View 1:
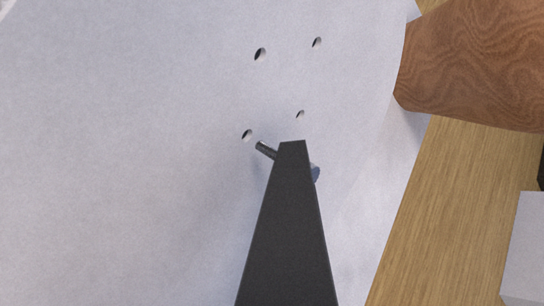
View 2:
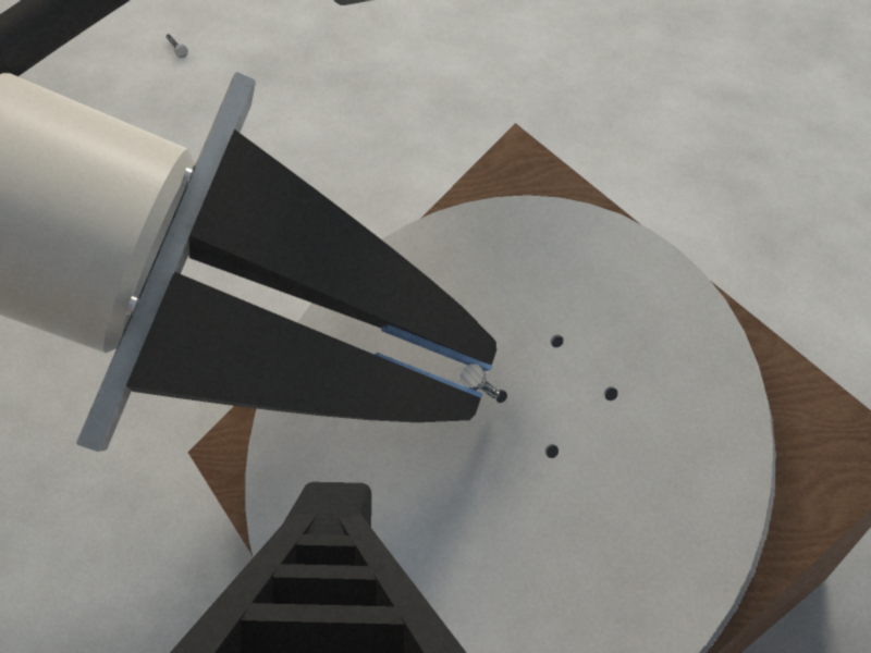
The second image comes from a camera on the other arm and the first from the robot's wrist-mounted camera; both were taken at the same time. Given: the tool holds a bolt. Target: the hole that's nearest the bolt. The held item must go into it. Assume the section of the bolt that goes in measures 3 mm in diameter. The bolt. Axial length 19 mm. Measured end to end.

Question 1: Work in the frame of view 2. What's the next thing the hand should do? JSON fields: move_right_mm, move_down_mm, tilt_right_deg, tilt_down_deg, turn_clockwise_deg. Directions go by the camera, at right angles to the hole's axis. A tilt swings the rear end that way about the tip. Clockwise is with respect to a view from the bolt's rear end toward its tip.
{"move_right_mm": 0.3, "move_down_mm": -0.5, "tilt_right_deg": 0, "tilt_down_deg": 0, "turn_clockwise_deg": 0}
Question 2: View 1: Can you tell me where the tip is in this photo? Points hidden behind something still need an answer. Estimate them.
(258, 144)
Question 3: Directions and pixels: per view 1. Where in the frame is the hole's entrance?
(247, 135)
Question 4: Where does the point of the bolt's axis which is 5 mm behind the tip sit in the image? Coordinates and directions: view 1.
(271, 152)
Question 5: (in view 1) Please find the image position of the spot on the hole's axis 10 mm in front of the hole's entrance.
(272, 152)
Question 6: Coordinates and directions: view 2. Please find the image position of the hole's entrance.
(500, 396)
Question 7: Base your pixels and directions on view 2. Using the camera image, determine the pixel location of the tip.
(494, 393)
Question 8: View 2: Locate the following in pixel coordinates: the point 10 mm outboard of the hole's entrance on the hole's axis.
(489, 387)
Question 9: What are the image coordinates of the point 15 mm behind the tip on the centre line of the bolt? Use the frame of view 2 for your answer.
(477, 380)
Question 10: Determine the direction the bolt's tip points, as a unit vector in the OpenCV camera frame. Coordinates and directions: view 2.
[0.39, 0.33, 0.86]
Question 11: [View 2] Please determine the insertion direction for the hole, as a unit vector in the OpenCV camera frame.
[0.39, 0.33, 0.86]
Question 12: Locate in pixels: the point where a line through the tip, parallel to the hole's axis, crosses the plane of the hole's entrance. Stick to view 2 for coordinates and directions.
(499, 397)
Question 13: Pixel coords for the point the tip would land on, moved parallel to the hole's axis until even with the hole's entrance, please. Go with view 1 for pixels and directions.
(247, 137)
